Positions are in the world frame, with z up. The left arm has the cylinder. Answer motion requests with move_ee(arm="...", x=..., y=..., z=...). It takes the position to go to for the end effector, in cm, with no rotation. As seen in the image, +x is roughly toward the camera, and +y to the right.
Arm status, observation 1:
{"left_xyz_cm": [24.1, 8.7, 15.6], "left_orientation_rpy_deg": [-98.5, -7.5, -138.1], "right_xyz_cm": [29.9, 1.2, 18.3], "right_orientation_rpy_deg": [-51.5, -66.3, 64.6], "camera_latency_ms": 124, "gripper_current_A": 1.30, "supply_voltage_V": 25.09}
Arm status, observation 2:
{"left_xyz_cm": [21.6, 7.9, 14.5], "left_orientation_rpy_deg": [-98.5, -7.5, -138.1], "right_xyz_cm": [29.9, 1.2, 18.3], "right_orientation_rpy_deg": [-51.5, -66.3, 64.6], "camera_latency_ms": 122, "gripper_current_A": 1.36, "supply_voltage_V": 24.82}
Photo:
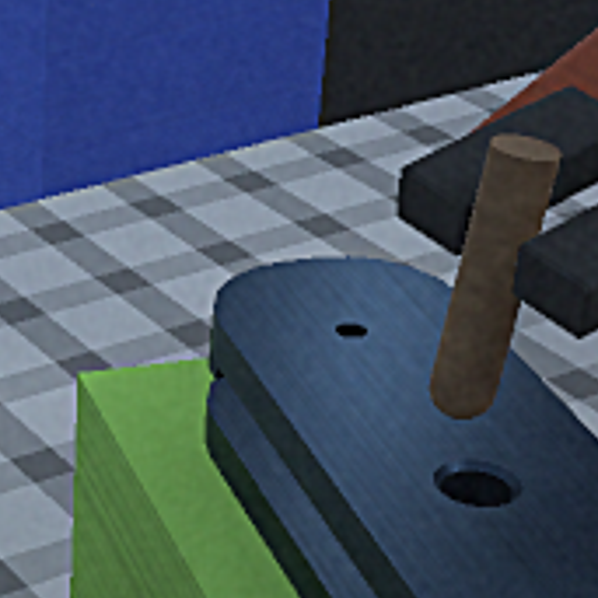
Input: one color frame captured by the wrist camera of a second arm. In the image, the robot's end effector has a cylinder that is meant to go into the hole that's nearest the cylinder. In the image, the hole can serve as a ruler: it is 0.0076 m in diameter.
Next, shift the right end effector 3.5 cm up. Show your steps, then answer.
Now at [29.9, 1.2, 18.3]
Move by [0.0, 0.0, 3.5]
x: 29.9 + 0.0 = 29.9
y: 1.2 + 0.0 = 1.2
z: 18.3 + 3.5 = 21.8
So: move_ee(arm="right", x=29.9, y=1.2, z=21.8)
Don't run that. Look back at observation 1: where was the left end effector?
[24.1, 8.7, 15.6]
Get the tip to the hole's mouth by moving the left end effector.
move_ee(arm="left", x=22.5, y=8.1, z=14.2)
